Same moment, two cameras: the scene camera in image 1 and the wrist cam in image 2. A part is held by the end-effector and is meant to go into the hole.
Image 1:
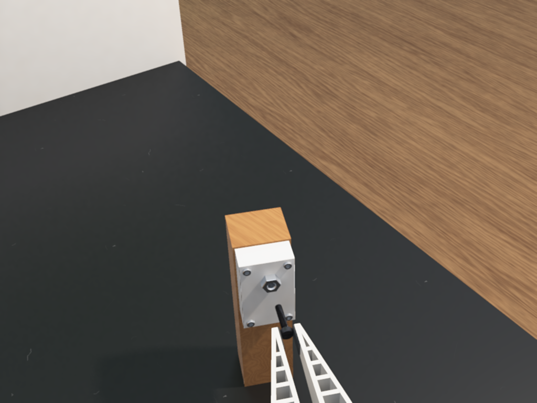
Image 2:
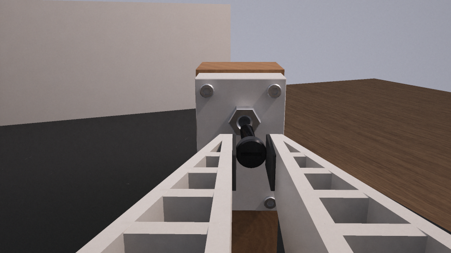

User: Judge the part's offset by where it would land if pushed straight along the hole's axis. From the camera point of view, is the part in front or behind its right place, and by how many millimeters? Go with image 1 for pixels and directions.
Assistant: In front, 3.9 mm

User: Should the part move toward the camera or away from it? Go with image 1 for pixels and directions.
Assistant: away

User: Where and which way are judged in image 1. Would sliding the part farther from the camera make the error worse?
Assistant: No
